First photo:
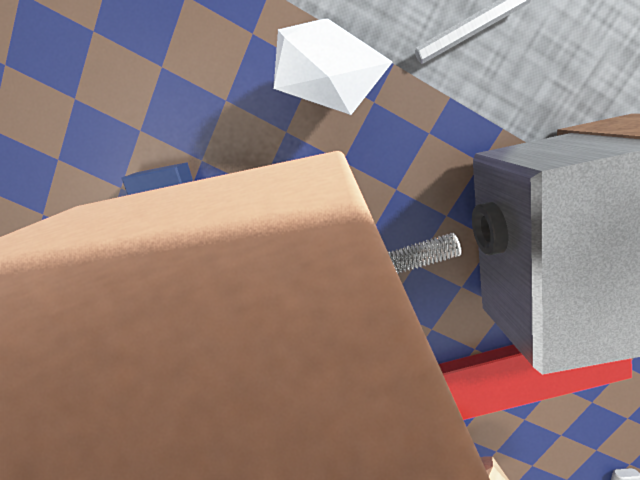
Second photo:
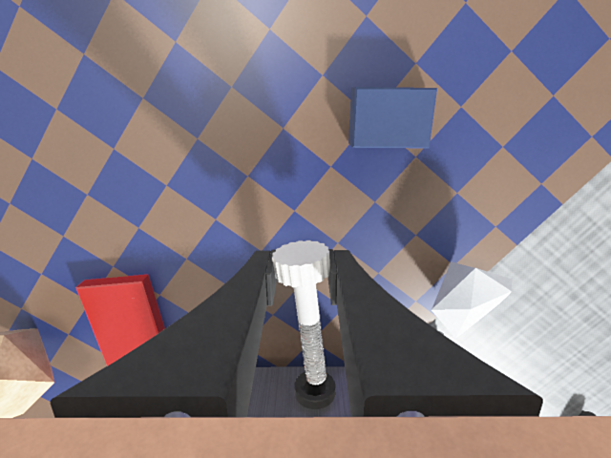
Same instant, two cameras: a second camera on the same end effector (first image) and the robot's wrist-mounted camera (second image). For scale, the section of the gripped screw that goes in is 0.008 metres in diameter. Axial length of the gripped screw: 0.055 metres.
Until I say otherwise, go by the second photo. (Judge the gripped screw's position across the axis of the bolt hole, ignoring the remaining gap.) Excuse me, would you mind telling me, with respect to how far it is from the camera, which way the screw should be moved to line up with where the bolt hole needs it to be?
Farther from the camera
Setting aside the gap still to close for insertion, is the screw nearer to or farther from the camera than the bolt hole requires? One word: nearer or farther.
nearer
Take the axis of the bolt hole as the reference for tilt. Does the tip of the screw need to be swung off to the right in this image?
No.
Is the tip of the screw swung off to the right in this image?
Yes.
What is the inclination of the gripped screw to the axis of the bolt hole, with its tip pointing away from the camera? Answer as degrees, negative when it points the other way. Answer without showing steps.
1
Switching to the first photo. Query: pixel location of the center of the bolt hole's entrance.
[482, 230]
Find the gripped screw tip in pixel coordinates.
[455, 244]
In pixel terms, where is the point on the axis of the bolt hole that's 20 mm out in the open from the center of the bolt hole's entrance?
[423, 242]
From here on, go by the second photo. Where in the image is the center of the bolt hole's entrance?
[314, 384]
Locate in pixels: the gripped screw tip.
[316, 376]
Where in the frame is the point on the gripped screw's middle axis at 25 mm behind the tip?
[309, 325]
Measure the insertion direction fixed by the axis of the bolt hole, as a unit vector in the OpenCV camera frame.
[0.01, 0.93, 0.37]
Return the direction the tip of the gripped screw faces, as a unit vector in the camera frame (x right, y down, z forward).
[0.11, 0.92, 0.37]
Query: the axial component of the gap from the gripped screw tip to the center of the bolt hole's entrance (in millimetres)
11.7 mm
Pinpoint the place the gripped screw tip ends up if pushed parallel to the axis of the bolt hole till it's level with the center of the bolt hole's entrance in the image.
[316, 399]
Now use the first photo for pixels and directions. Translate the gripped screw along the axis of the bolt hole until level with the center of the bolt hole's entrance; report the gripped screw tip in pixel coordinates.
[492, 236]
